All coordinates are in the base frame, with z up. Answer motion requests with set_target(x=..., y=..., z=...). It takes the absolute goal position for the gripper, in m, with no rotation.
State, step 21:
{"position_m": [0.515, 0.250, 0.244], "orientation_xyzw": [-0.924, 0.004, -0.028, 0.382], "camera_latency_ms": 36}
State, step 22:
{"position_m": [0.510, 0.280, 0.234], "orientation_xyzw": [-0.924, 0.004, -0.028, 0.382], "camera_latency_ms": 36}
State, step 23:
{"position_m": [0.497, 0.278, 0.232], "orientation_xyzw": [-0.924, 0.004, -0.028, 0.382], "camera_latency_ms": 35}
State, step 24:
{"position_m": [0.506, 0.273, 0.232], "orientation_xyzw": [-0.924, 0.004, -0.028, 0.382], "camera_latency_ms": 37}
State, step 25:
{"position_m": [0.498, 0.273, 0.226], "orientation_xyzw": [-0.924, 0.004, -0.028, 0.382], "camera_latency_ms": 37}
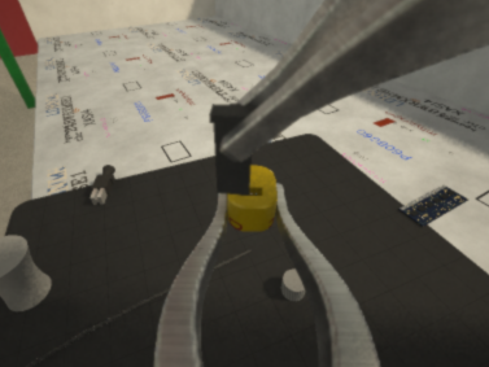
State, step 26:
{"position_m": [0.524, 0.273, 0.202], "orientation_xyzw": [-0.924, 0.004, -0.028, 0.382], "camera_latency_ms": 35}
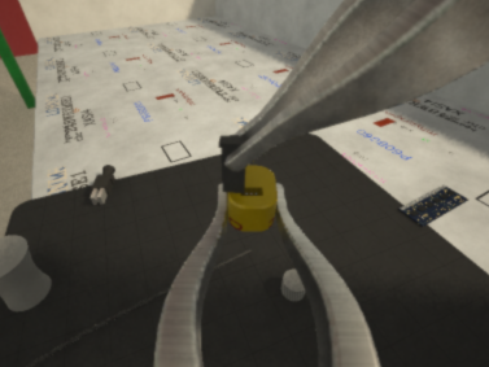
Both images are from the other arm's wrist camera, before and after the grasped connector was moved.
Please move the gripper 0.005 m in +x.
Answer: set_target(x=0.529, y=0.273, z=0.202)
